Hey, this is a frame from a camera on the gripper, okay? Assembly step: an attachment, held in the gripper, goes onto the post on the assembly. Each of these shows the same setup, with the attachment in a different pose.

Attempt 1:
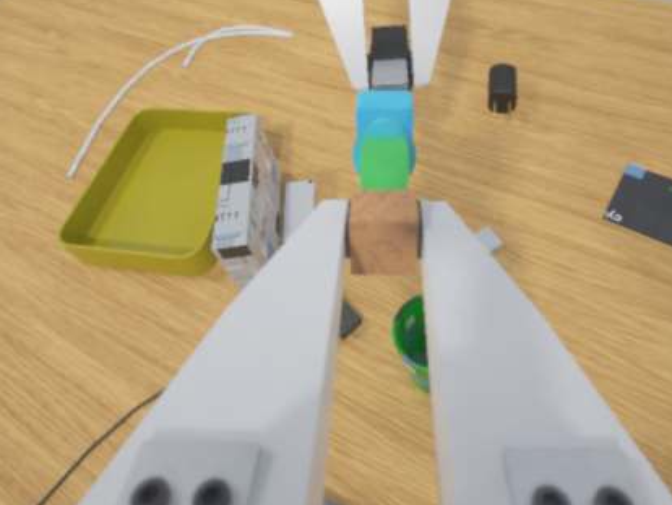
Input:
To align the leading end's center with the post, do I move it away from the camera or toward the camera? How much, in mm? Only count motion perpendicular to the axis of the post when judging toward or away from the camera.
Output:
away, 1.5 mm
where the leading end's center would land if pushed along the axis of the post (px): (385, 95)
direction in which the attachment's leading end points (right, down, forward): [0.02, -0.53, 0.85]

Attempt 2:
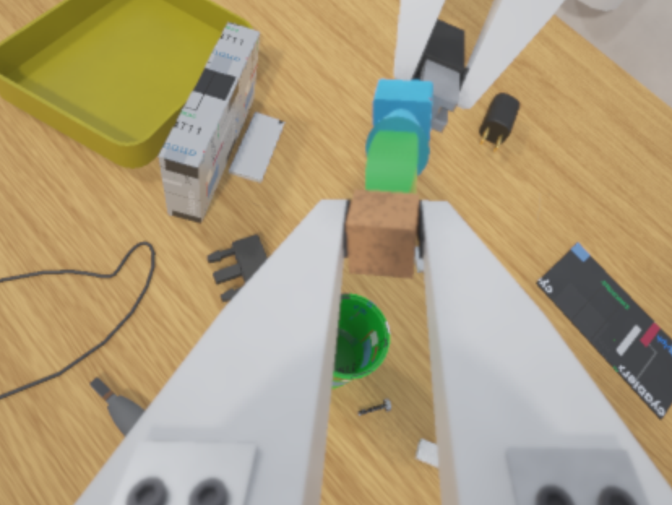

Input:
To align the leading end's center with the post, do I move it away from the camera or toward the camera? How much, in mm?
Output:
away, 1.9 mm
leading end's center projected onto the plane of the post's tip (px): (405, 103)
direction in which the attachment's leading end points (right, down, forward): [0.12, -0.59, 0.80]

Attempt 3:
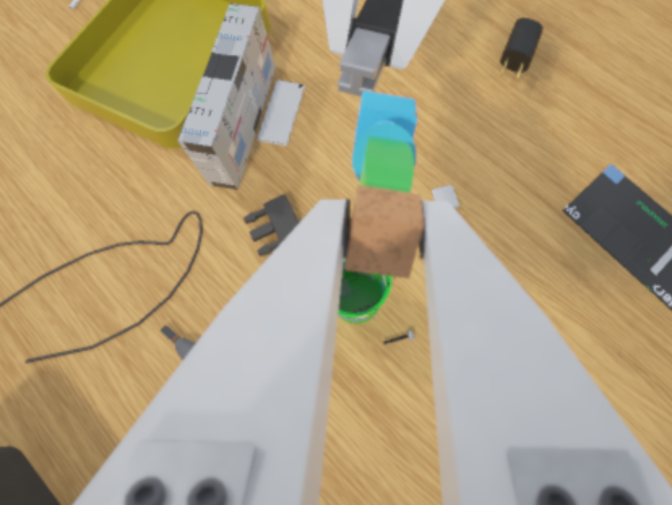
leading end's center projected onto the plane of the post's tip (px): (393, 94)
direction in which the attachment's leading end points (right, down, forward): [0.02, -0.51, 0.86]

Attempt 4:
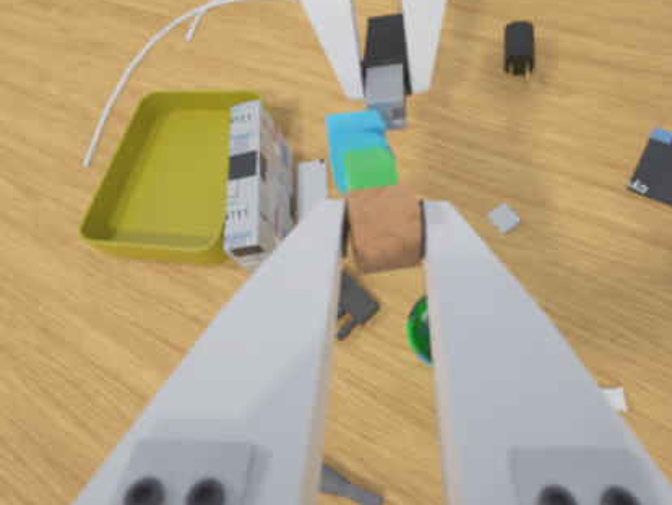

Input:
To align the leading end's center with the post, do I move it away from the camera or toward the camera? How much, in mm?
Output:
toward, 7.3 mm
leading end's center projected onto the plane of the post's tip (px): (354, 130)
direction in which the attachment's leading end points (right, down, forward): [-0.15, -0.40, 0.90]

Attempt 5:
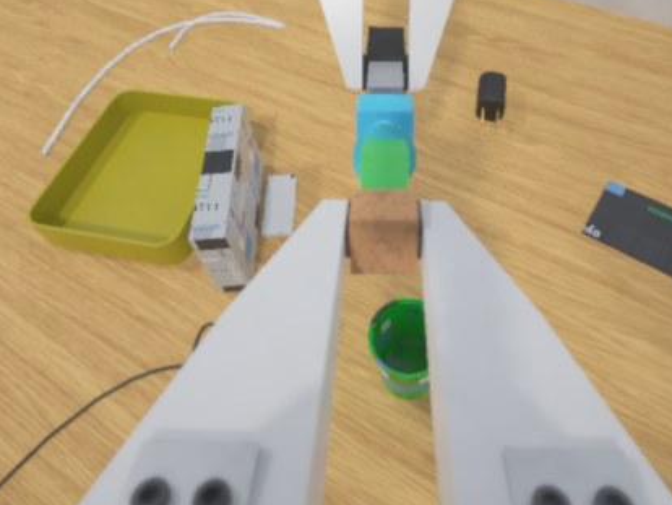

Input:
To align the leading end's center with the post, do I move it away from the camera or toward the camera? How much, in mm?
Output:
0.0 mm
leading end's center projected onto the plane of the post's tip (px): (385, 102)
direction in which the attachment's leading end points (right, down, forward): [0.02, -0.51, 0.86]

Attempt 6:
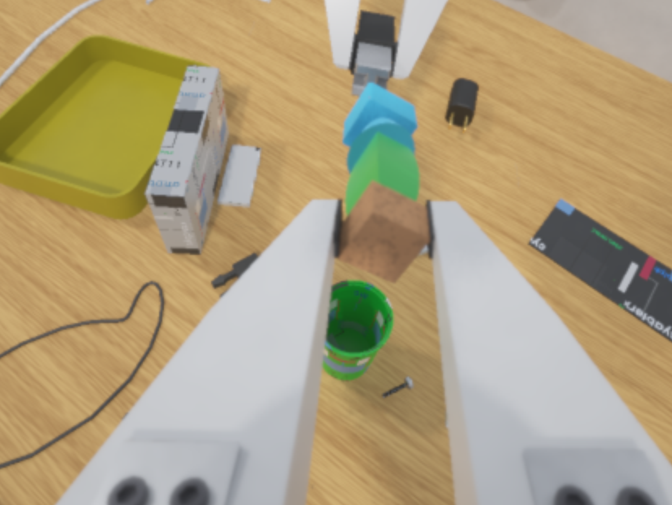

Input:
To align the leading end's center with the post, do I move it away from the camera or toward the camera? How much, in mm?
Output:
toward, 3.2 mm
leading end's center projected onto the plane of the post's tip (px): (380, 90)
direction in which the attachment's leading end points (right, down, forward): [-0.01, -0.53, 0.85]

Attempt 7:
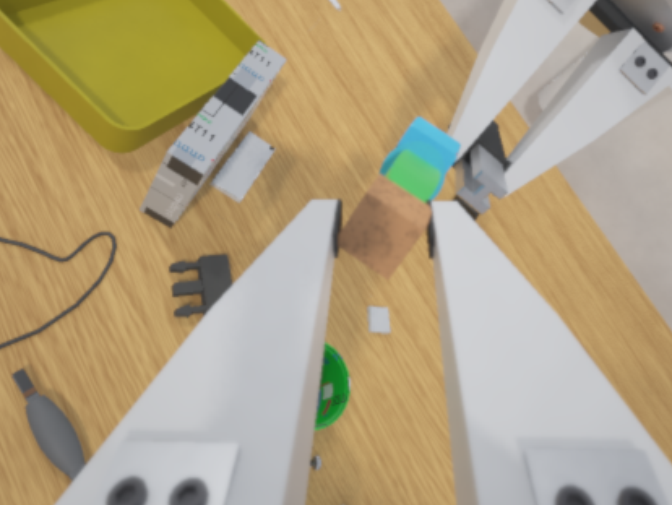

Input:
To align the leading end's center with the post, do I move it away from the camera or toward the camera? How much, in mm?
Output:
away, 20.9 mm
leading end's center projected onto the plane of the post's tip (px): (426, 148)
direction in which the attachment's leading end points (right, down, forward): [0.24, -0.32, 0.92]

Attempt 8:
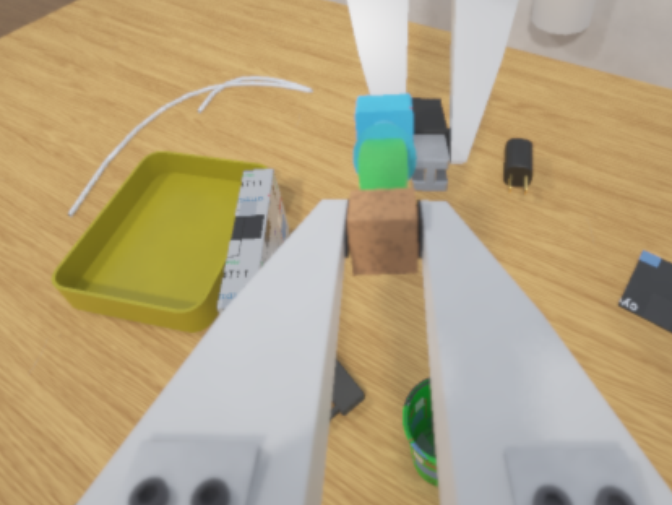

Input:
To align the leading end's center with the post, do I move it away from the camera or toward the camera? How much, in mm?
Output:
away, 26.4 mm
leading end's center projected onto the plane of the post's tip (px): (385, 116)
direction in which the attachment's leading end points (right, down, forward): [0.02, -0.51, 0.86]
